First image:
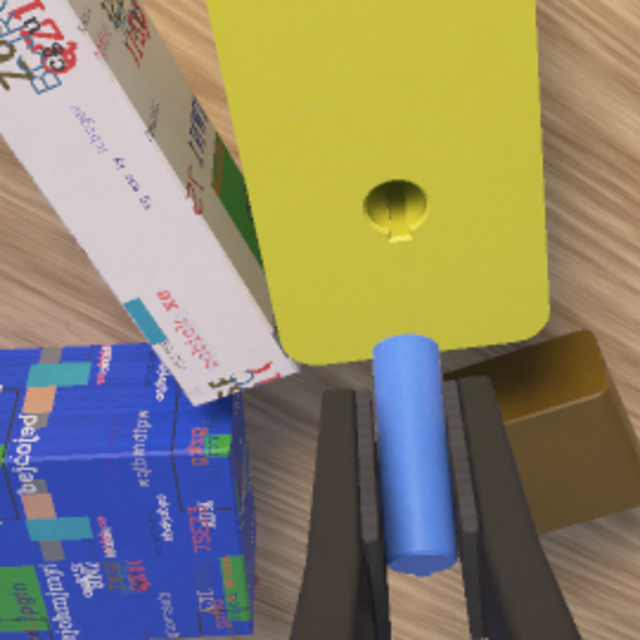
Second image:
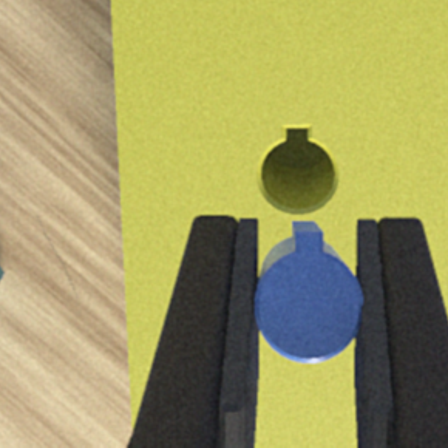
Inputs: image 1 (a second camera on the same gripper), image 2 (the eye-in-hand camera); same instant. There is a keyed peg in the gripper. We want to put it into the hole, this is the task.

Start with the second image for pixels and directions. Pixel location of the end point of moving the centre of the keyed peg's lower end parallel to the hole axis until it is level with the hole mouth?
(305, 170)

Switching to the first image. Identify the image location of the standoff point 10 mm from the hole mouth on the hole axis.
(400, 245)

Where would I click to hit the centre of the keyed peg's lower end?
(405, 347)

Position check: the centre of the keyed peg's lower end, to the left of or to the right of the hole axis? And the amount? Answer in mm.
Left, 1 mm

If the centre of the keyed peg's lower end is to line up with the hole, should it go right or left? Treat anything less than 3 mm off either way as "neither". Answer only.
neither

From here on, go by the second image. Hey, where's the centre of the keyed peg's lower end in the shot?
(302, 279)

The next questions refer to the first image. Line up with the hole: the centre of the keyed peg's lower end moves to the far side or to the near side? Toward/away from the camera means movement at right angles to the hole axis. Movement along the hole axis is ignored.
Near side

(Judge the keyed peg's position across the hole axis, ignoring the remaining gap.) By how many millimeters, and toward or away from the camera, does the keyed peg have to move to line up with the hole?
1 mm toward the camera.

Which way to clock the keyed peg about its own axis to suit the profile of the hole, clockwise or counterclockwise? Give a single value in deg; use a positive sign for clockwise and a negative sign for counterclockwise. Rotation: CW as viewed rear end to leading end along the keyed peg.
-2

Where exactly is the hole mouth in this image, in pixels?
(396, 207)

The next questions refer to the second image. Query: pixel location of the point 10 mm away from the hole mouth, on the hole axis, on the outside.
(296, 205)

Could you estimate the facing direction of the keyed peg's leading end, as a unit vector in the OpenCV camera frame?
[-0.01, 0.21, 0.98]

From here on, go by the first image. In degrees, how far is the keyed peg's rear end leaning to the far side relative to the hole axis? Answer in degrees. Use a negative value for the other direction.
21

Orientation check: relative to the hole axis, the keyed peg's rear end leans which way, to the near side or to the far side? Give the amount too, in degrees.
Far side, 21°

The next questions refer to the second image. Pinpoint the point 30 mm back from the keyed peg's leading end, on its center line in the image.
(308, 305)

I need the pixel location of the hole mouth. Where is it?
(297, 175)

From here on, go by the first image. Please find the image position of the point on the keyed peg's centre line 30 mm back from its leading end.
(421, 558)

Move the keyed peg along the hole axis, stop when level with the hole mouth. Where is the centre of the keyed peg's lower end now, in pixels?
(390, 211)

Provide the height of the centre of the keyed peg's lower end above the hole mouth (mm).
32 mm

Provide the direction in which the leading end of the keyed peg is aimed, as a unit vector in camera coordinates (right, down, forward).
[-0.04, -0.85, 0.53]

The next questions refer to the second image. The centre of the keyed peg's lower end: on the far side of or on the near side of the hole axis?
Near side
